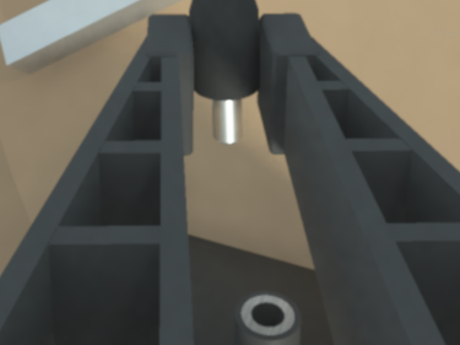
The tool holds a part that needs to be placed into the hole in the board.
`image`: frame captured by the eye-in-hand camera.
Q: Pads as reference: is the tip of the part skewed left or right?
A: right
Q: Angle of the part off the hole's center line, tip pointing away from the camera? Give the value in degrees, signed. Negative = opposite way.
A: 0
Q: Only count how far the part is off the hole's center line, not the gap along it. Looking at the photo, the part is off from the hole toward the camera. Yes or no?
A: No
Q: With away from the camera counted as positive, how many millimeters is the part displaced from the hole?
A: 9.9 mm
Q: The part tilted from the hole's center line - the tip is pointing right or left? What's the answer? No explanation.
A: right
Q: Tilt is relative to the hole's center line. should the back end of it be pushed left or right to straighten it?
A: right
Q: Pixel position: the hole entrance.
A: [267, 314]
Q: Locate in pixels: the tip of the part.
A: [228, 138]
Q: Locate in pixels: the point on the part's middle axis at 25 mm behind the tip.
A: [223, 11]
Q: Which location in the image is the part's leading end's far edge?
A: [228, 133]
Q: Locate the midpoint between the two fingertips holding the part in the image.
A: [224, 60]
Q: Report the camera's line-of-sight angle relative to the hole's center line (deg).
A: 48 deg
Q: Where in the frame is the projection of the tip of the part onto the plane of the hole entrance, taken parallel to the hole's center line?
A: [227, 274]
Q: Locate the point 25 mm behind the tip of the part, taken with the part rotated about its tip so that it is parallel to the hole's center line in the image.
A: [228, 11]
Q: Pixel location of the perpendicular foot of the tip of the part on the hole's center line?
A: [271, 171]
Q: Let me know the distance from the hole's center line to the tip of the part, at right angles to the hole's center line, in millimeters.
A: 12.5 mm
